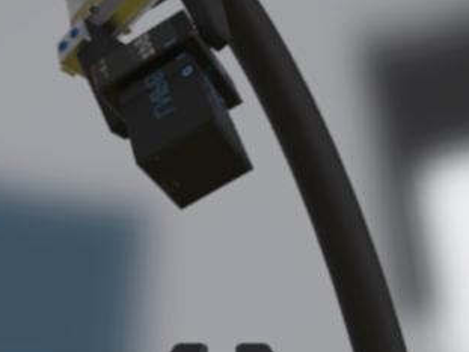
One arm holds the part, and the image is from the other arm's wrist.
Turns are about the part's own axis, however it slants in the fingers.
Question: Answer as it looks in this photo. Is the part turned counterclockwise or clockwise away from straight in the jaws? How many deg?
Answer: 16° clockwise
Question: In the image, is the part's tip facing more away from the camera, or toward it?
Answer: Toward
